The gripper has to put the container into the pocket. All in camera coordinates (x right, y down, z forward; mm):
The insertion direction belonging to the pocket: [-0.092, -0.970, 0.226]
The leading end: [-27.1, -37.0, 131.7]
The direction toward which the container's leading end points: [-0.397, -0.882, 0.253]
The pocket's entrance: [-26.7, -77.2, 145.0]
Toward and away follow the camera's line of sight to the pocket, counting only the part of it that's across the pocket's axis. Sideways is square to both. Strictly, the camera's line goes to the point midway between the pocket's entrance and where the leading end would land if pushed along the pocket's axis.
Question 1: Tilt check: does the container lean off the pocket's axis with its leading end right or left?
Left
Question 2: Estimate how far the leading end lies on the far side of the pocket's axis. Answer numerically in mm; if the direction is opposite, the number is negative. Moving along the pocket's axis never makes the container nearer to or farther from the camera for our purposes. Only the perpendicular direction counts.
-3.1
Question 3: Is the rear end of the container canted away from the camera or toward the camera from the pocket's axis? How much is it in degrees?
Toward, 6°
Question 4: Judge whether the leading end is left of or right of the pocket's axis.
Left
